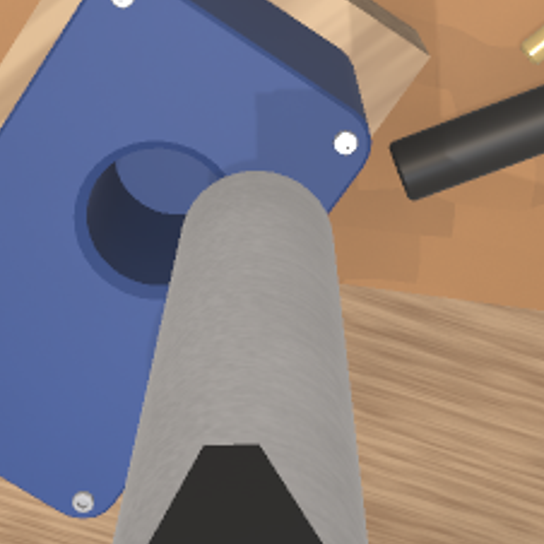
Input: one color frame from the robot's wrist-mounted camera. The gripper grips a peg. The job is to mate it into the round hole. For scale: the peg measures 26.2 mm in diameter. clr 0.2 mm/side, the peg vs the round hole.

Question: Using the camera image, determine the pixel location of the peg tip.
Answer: [257, 243]

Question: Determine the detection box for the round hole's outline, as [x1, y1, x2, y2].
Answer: [85, 151, 231, 290]

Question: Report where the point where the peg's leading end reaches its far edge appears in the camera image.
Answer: [244, 312]

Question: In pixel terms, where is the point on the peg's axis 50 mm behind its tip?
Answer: [249, 378]

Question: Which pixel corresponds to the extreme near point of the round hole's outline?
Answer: [168, 152]

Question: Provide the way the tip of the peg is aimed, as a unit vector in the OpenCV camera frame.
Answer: [0.05, -0.29, 0.96]

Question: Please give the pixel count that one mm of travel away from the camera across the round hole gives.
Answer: 5.2

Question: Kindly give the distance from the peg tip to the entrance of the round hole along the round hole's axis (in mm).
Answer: 11 mm

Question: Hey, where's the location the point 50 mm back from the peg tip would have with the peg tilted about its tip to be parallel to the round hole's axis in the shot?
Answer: [249, 378]

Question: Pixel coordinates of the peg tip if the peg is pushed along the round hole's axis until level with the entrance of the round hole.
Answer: [258, 221]

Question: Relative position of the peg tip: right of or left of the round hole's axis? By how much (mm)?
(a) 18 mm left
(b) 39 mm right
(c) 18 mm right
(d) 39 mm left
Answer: c

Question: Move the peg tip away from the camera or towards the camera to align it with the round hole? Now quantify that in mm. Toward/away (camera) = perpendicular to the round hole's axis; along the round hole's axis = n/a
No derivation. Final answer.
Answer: away, 3 mm

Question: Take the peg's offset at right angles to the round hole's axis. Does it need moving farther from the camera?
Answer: Yes.
